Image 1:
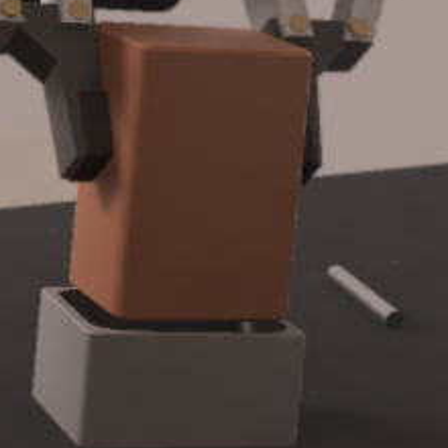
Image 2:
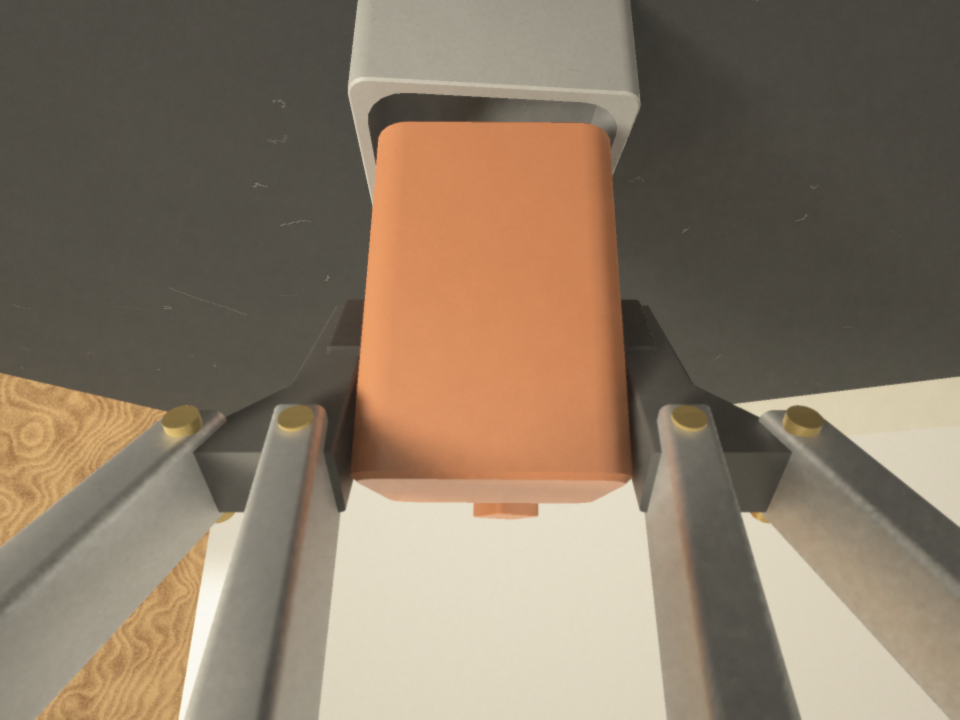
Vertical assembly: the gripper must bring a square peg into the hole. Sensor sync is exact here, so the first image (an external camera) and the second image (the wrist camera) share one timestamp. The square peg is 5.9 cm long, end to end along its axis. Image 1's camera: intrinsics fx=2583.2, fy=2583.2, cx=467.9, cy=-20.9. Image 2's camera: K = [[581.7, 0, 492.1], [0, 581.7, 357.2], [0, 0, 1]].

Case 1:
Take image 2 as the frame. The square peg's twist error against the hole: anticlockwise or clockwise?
The twist error is anticlockwise.
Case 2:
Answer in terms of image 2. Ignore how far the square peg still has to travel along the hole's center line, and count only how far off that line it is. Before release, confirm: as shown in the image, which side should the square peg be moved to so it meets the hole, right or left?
Left
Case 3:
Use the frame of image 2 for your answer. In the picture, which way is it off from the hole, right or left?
right
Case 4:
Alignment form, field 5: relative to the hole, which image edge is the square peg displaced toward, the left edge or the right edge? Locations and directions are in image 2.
Right edge
